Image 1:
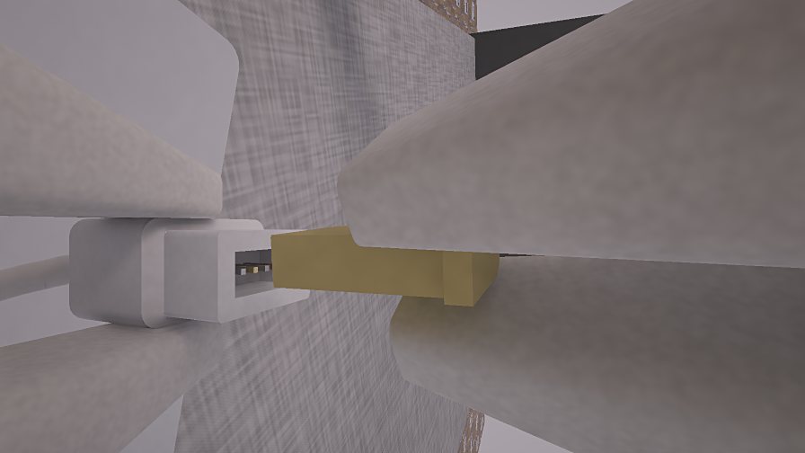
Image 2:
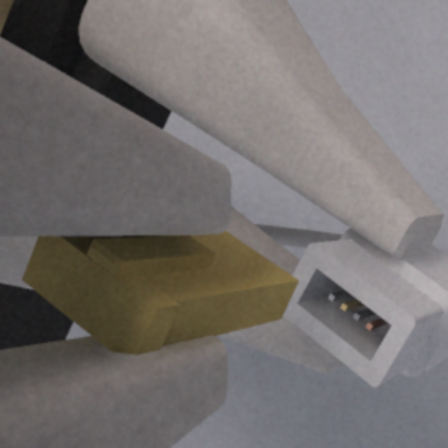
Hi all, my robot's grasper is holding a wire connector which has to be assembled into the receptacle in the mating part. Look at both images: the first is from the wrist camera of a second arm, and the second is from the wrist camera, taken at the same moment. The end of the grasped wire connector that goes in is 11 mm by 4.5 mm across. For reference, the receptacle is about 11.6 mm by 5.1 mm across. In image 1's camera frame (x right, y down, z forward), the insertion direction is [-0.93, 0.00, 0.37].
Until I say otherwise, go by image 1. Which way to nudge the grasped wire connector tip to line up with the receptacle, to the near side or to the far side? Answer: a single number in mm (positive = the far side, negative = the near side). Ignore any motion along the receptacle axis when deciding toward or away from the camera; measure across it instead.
7.0
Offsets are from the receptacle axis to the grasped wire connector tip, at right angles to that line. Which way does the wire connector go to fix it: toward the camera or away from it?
Away from the camera, 7.0 mm.
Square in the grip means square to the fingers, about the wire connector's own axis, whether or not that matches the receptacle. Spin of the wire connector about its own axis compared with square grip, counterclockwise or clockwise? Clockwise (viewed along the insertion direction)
clockwise
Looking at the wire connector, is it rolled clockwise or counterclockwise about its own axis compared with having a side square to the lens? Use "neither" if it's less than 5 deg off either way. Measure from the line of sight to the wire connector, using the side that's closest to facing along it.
counterclockwise
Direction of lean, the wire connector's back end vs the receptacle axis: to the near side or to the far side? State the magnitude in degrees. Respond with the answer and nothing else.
near side, 1 deg
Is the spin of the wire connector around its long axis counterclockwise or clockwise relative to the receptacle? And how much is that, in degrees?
counterclockwise, 4 deg
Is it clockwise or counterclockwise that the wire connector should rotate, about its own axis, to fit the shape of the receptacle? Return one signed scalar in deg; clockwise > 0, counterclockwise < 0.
4
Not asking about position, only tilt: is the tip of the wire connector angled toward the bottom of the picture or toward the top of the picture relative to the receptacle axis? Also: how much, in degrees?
down, 1 deg
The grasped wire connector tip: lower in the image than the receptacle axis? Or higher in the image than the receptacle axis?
higher
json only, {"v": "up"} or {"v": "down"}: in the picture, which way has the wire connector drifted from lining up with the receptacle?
{"v": "up"}
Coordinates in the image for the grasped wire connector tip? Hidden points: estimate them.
[308, 252]
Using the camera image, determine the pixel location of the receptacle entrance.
[271, 269]
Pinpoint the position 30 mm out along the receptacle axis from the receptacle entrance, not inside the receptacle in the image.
[522, 282]
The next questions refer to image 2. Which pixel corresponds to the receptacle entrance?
[343, 314]
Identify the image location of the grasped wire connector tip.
[251, 271]
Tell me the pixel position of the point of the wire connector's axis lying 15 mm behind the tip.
[117, 289]
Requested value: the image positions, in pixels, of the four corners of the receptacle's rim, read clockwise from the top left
[316, 268], [391, 325], [370, 361], [297, 303]
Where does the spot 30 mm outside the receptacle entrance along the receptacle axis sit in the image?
[104, 390]
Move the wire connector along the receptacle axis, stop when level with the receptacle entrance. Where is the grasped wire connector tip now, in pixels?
[312, 262]
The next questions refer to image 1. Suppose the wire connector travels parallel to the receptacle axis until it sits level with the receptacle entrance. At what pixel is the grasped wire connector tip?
[228, 250]
